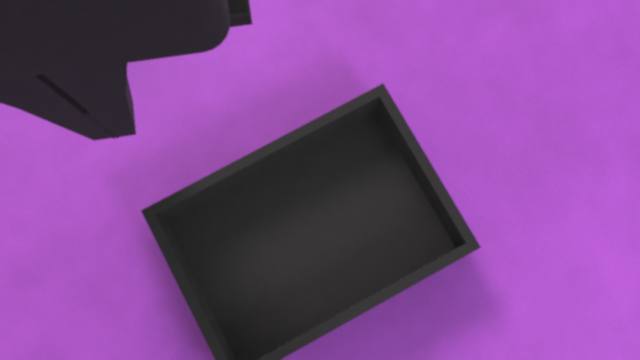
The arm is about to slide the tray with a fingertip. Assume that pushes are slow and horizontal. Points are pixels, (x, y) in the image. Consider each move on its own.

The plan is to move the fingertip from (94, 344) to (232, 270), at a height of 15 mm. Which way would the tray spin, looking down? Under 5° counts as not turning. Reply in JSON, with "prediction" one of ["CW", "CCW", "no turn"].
{"prediction": "no turn"}

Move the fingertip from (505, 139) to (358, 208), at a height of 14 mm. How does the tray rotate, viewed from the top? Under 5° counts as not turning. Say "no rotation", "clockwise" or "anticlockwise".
no rotation

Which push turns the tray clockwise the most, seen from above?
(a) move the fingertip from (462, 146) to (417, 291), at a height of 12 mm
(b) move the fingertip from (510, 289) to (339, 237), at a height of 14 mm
(a)

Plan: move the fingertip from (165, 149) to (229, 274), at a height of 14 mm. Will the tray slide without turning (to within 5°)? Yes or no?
No

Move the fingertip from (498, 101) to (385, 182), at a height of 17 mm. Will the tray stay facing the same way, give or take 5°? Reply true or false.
true
